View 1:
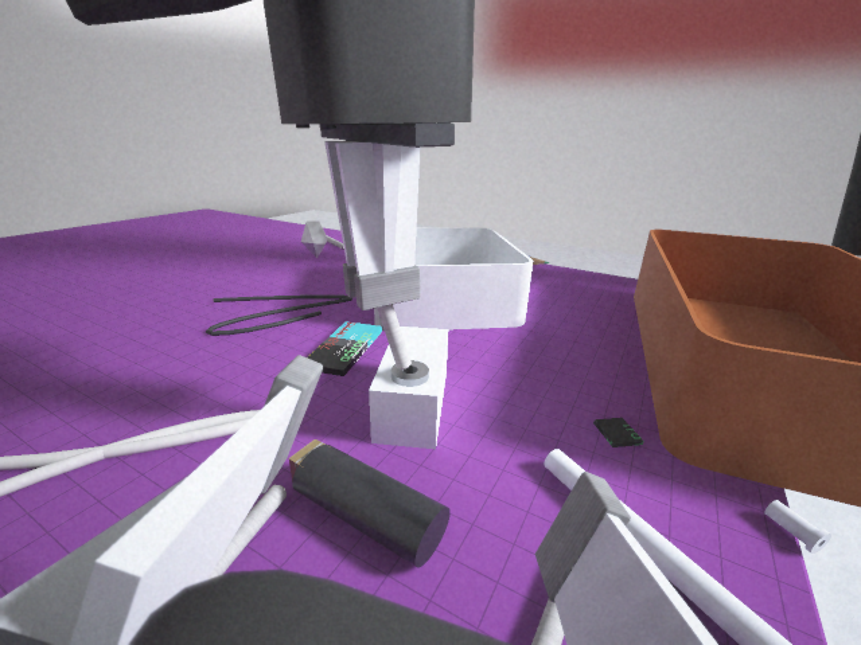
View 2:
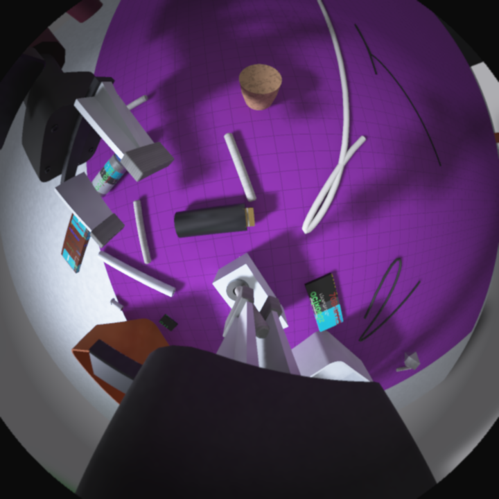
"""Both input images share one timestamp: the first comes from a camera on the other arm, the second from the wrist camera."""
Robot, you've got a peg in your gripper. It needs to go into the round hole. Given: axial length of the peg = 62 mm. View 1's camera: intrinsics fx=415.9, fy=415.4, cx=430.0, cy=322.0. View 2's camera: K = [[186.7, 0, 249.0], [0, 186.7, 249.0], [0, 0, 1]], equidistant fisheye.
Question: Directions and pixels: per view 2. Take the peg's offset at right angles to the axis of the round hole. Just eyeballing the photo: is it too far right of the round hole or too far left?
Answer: It's too far right.
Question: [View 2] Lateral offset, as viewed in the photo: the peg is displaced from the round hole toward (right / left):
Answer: Right
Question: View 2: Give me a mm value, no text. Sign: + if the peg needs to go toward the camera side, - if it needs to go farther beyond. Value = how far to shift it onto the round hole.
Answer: -3
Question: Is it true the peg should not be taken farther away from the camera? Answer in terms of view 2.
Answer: No
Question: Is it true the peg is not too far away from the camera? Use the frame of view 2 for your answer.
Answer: Yes
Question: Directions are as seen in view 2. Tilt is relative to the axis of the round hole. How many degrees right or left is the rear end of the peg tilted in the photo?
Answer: 12° right.
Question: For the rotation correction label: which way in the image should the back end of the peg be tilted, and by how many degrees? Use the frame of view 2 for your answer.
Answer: Left, 12°
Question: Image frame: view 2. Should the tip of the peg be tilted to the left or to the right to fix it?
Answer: The tip should be tilted to the right.
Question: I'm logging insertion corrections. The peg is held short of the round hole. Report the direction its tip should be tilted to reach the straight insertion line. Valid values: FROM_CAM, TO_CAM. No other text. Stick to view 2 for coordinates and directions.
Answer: TO_CAM
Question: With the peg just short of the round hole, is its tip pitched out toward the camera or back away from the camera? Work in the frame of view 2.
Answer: Back away from the camera
